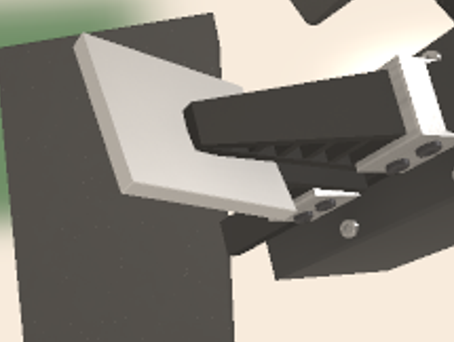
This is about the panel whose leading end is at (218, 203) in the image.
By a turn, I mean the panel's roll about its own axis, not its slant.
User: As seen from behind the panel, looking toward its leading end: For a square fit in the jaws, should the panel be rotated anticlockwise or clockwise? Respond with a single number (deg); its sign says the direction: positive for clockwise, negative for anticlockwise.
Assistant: 9

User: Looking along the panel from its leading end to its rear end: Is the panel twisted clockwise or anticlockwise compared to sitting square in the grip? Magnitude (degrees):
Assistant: Clockwise, 9 deg

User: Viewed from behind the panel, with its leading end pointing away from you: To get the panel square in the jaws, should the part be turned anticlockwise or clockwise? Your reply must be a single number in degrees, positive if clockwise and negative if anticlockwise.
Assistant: 9

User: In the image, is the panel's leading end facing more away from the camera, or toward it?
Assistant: Toward
